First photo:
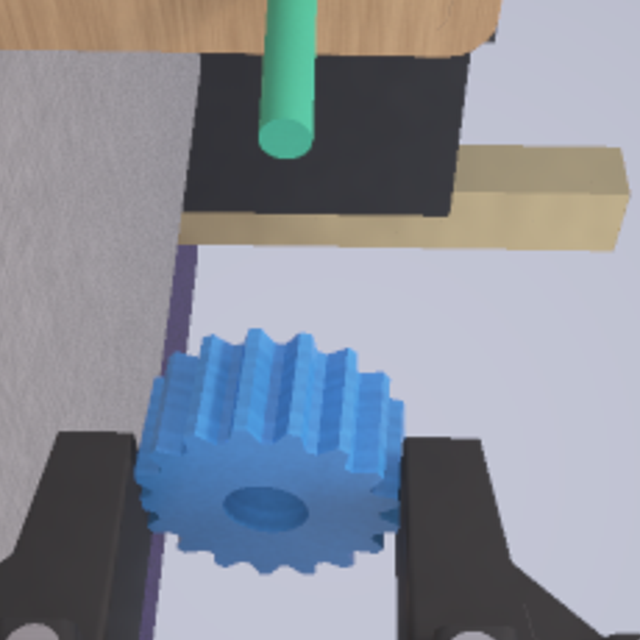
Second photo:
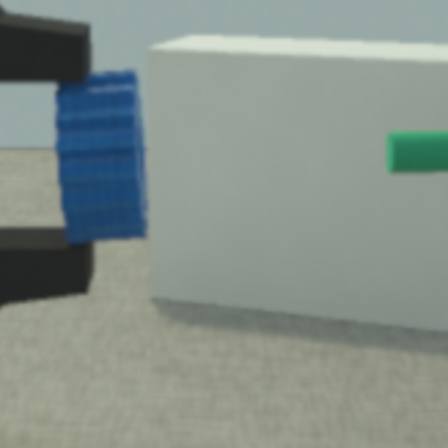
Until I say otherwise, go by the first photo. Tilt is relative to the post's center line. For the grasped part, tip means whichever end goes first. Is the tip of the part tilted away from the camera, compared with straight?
Yes
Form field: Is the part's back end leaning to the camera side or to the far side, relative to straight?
The back end leans 5° to the camera side.
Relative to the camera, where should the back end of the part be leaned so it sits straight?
Away from the camera
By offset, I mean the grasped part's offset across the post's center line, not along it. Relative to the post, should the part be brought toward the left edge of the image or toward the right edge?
It should be brought toward the left edge.
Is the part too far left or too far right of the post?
right
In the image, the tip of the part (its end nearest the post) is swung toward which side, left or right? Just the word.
right
